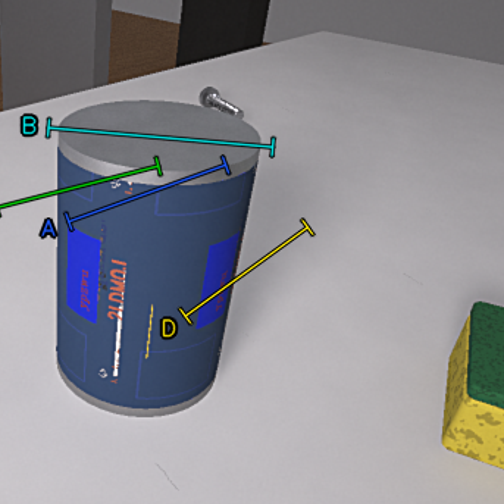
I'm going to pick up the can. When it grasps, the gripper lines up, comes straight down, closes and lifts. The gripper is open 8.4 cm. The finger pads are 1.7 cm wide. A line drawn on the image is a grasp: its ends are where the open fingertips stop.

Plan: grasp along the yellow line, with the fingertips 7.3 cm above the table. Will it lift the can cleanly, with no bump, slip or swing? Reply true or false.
false
